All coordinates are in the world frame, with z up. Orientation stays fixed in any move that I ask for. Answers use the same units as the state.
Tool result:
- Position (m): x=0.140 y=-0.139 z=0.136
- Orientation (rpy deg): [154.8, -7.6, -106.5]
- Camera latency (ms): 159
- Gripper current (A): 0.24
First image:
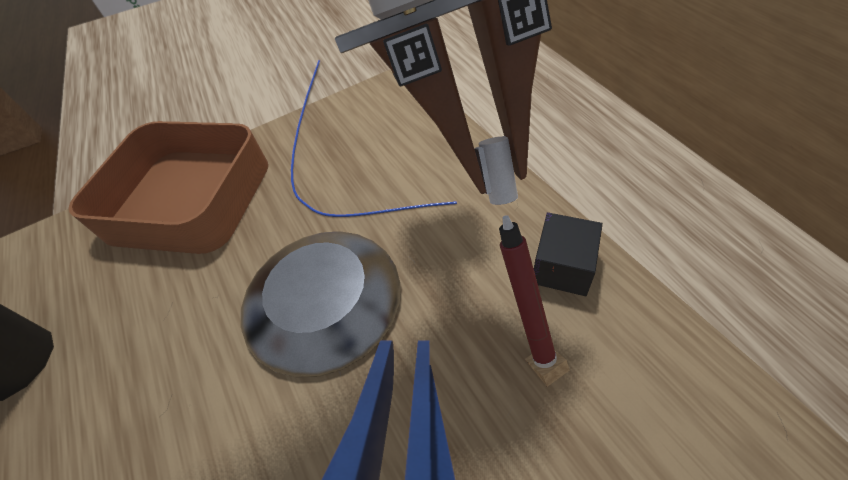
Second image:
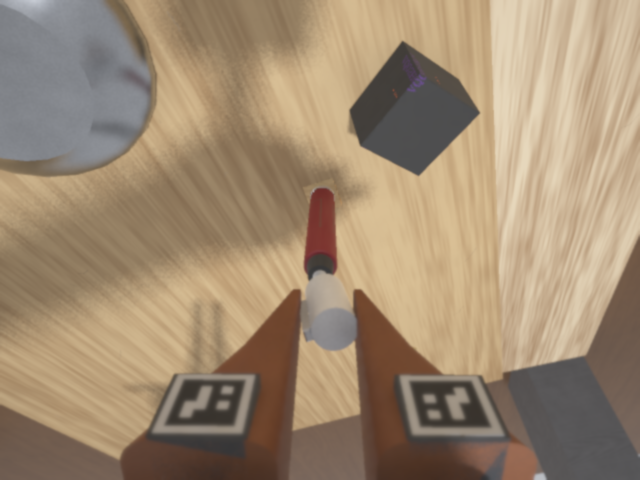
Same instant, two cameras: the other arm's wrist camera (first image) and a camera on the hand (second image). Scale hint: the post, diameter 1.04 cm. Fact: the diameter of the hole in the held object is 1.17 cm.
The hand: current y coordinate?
-0.139
